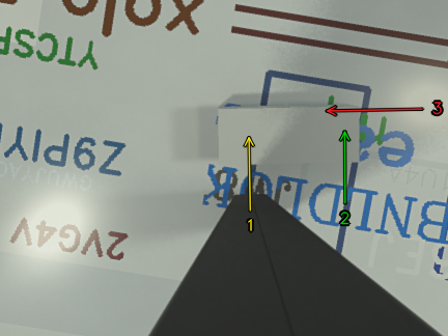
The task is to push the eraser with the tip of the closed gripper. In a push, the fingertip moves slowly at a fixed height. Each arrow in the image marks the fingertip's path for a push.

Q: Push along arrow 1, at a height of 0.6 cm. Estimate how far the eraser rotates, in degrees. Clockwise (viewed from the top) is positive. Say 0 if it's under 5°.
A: 28
